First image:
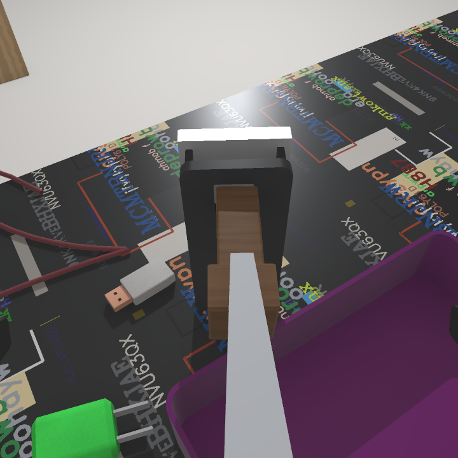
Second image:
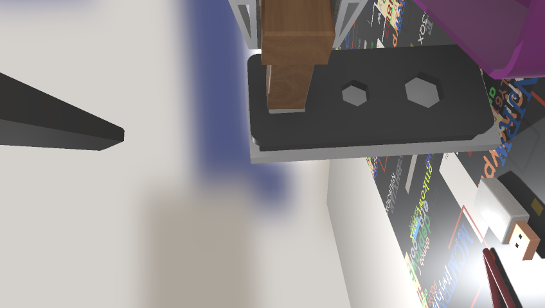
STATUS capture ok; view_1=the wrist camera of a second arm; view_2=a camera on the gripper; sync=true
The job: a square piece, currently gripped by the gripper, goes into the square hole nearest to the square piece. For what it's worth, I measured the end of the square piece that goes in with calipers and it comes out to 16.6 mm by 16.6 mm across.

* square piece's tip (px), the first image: (236, 198)
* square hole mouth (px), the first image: (234, 198)
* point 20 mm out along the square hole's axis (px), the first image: (236, 235)
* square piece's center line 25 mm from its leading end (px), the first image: (238, 247)
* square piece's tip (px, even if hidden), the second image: (284, 94)
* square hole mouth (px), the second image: (286, 96)
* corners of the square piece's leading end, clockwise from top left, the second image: (268, 80), (299, 80), (301, 108), (269, 108)
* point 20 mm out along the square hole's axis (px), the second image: (288, 71)
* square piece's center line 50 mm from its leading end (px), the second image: (295, 20)
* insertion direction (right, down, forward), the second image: [-0.01, 0.37, 0.93]
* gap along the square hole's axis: 0.4 mm
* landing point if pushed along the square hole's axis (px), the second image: (284, 94)
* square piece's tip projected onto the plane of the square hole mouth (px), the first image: (236, 197)
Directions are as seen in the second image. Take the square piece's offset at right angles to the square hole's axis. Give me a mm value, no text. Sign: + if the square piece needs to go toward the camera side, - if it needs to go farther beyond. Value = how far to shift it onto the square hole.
0.8
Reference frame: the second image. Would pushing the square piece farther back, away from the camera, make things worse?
Yes
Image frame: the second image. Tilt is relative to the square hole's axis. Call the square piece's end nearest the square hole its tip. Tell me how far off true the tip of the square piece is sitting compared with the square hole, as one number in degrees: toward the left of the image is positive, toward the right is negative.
1.9°
